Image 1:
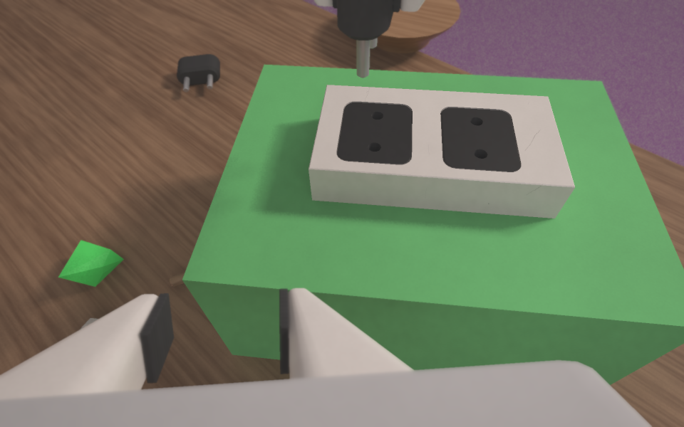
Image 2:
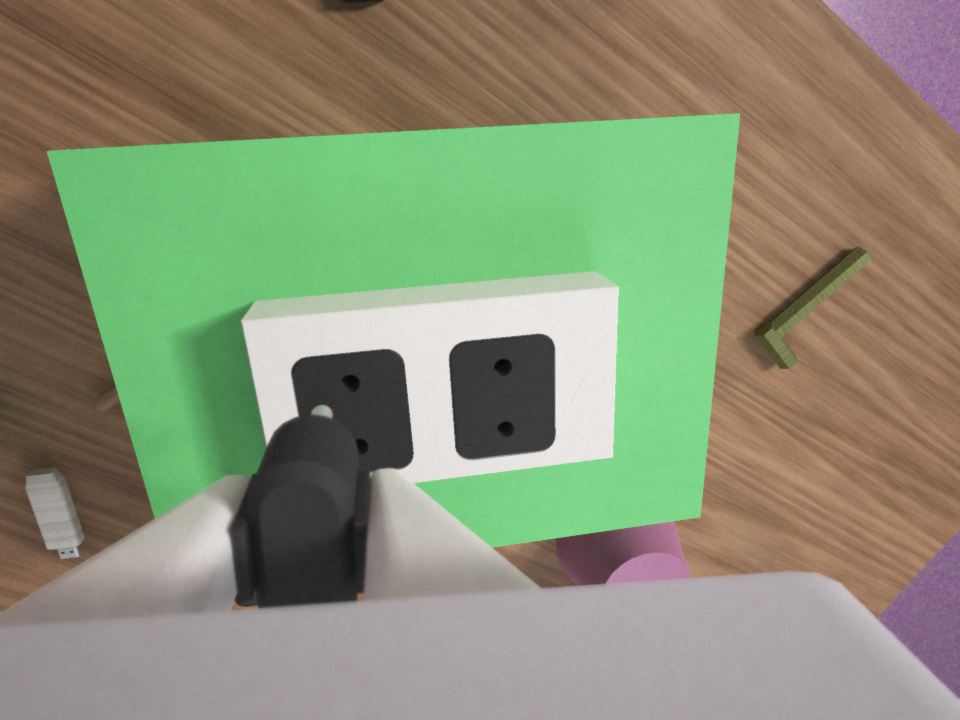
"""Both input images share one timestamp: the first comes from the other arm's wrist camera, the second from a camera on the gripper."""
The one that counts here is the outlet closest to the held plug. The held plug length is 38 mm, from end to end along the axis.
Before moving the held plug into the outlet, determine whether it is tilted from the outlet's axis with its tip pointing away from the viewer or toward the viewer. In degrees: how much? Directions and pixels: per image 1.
toward, 1°
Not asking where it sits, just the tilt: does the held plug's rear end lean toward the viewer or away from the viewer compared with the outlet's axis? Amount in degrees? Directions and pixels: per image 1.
away, 1°
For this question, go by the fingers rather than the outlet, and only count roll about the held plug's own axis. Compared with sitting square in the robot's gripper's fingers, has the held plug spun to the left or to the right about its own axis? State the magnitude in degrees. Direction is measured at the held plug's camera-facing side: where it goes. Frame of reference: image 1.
0°
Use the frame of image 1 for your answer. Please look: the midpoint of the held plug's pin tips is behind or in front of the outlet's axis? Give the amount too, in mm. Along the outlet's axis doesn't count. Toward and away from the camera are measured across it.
behind, 5.6 mm
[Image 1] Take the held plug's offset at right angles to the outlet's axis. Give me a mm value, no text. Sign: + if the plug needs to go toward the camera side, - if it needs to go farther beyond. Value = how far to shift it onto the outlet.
5.6
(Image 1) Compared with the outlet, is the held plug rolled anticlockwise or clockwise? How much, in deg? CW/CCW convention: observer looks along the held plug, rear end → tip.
clockwise, 5°
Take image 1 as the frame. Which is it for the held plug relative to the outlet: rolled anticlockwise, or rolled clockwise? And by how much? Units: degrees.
clockwise, 5°
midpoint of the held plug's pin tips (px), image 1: (367, 60)
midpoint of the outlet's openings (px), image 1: (376, 130)
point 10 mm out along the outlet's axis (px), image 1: (377, 111)
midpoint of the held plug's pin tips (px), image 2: (324, 452)
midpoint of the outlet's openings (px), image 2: (354, 416)
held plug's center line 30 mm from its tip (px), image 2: (308, 534)
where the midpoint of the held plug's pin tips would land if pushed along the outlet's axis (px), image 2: (333, 399)
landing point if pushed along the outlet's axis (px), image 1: (364, 121)
